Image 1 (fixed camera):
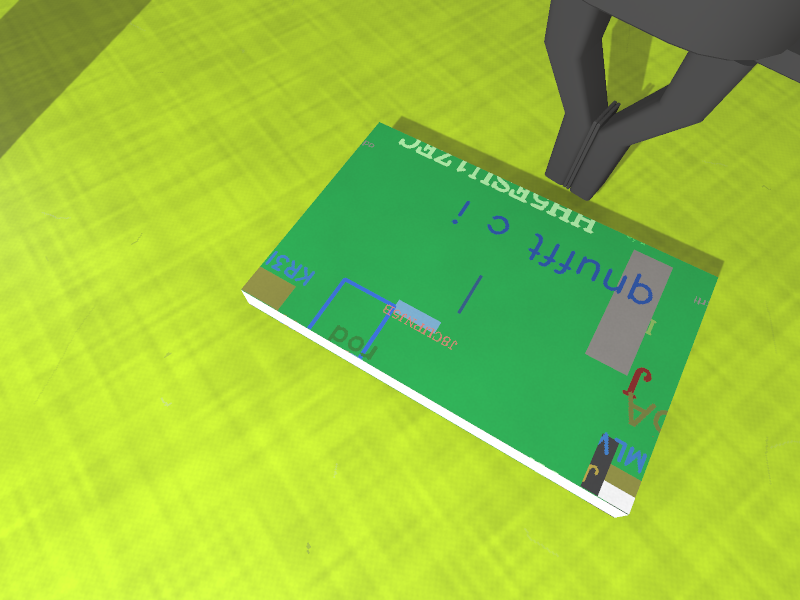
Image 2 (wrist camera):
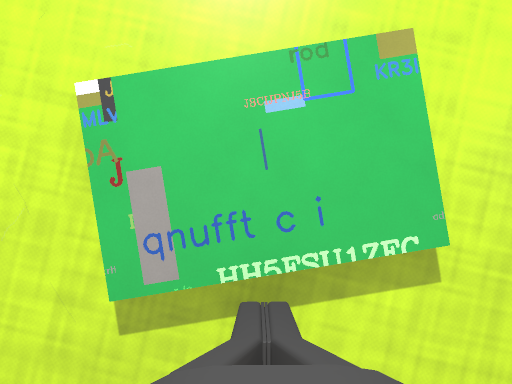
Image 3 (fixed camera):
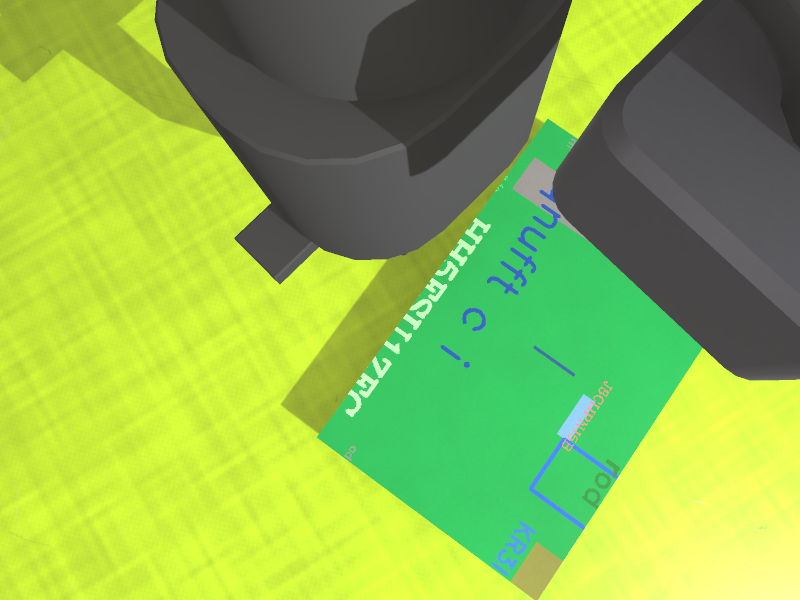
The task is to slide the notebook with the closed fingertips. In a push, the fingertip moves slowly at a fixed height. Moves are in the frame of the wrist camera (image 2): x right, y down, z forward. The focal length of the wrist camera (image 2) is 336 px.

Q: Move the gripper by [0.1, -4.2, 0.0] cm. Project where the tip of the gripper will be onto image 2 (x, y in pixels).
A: [266, 222]

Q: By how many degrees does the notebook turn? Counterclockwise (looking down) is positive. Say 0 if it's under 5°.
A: 0

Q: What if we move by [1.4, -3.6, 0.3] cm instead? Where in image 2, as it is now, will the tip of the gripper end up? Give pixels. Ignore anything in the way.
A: [295, 234]

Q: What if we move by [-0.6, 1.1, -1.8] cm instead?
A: [248, 366]

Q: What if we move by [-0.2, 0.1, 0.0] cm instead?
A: [258, 322]

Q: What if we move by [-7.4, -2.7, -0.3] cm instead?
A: [88, 259]
